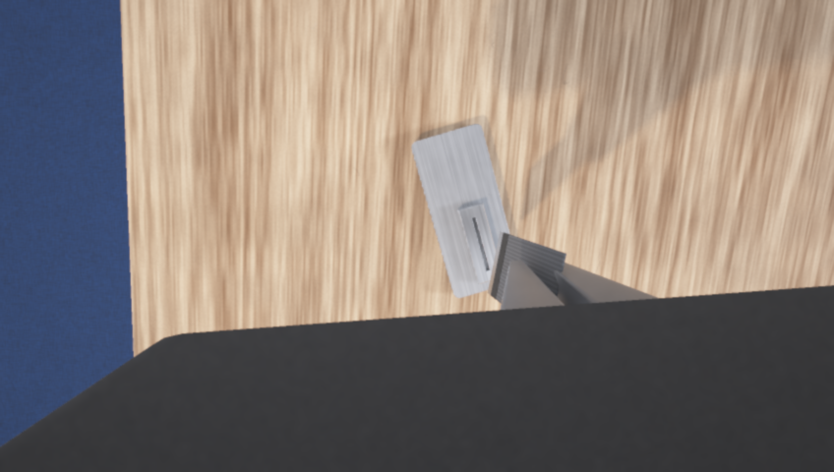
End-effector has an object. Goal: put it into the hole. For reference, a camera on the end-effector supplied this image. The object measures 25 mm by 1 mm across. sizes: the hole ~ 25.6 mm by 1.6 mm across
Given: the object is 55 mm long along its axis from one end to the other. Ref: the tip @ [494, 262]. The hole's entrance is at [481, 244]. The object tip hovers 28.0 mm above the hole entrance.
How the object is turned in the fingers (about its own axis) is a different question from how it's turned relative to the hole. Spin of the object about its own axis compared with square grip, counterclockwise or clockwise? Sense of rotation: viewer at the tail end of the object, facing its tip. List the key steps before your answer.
Across its tip, its midline runs from [488, 292] to [501, 231]
Square in the fingers, that would run from [496, 292] to [492, 231]
So it's rolled about 15° clockwise
Answer: Clockwise

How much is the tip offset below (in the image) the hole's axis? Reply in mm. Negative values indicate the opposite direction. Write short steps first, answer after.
Tip at [494, 262], hole at [481, 244]
Gap along the axis ≈ 28.0 mm
Pushed straight in, it lands at [482, 249]
Its miss has a component of 5.0 px down in the image
Scale that way ≈ 2.16 px/mm
Offset = 5.0 / 2.16 = 2.3 mm
Answer: 2.3

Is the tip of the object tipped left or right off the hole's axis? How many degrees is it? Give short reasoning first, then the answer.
Tip at [494, 262]
10 mm back along its center line: [503, 267]
If it were straight, that would be at [500, 268]
The difference has a component of 2.9 px right
At about 2.66 px/mm, that's 2.9 / 2.66 = 1.1 mm
Its tail end leans asin(1.1 / 10) = 6° that way, so its tip points left
Answer: Left, 6°

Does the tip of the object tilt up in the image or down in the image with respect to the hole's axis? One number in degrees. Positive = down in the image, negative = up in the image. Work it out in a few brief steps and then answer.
Tip at [494, 262]
10 mm back along its center line: [503, 267]
If it were straight, that would be at [500, 268]
The difference has a component of 0.8 px up in the image
At about 2.62 px/mm, that's 0.8 / 2.62 = 0.3 mm
Its tail end leans asin(0.3 / 10) = 2° that way, so its tip points down in the image
Answer: 2

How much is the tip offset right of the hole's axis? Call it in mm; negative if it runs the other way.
0.6

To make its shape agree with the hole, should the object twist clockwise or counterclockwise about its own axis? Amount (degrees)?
Counterclockwise, 27°

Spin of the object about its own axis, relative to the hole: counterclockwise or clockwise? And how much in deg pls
Clockwise, 27°
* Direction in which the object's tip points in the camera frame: [-0.15, -0.13, 0.98]
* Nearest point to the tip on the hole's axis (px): [493, 256]
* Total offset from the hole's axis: 2.4 mm
